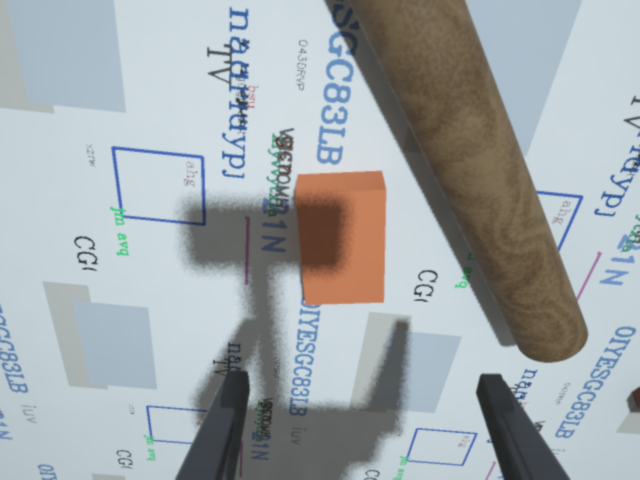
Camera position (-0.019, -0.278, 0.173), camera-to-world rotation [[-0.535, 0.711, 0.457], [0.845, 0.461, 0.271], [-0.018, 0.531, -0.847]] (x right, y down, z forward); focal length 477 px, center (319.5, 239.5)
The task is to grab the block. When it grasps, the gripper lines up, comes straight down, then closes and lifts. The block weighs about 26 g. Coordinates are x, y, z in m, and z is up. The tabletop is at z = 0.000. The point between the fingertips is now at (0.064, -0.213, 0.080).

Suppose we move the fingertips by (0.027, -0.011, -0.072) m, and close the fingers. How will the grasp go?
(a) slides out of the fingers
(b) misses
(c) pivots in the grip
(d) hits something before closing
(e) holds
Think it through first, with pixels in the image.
Open fingertips: (222, 277) and (370, 278)
Their height above the table: 0.008 m
Way in: a finger hits the block at (384, 283).
Answer: d
